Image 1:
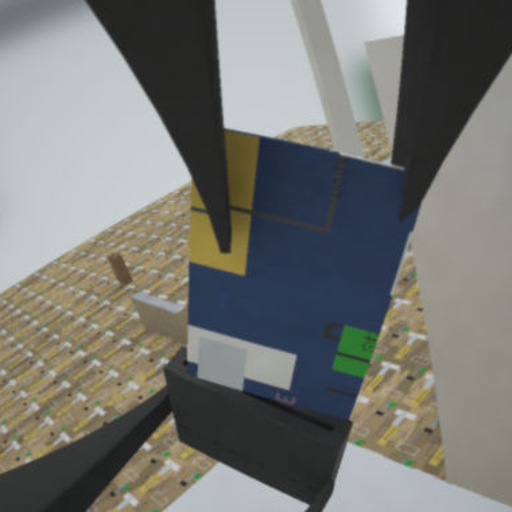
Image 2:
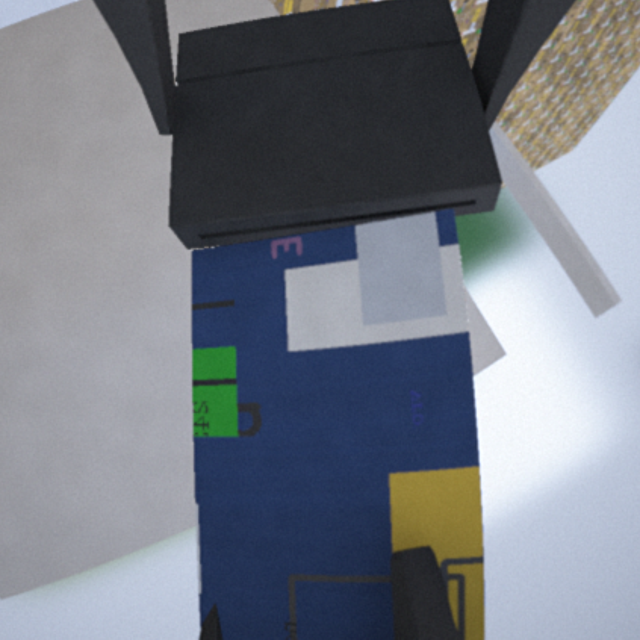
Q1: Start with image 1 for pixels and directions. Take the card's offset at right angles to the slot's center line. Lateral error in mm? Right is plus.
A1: 3.9 mm

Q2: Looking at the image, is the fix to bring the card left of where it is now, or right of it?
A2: The fix is to bring it left.

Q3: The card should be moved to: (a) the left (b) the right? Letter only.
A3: a

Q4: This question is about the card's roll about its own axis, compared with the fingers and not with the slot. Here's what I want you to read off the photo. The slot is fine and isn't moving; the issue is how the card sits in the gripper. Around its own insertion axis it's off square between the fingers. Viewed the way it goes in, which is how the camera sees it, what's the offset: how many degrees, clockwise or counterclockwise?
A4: 17 degrees clockwise

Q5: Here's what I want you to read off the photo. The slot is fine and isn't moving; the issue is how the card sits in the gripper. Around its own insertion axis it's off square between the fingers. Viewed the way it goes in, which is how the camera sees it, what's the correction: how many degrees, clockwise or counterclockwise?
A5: 17 degrees counterclockwise

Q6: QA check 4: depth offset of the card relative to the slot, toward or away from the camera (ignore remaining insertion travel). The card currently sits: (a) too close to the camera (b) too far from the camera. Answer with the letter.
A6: a

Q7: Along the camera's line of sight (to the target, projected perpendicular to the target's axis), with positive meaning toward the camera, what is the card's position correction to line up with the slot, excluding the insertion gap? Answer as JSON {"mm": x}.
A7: {"mm": -2.0}

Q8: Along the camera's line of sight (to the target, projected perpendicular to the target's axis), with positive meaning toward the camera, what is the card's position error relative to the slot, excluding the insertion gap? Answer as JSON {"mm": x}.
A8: {"mm": 2.0}

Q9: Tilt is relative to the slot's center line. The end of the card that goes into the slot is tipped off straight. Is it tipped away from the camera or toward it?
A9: toward

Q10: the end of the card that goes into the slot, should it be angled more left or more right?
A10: right

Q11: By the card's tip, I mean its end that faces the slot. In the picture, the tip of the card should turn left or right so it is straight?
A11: right

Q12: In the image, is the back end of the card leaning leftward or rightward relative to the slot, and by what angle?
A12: Rightward, 5°

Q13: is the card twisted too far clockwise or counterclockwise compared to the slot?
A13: counterclockwise

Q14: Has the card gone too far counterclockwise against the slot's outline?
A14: Yes
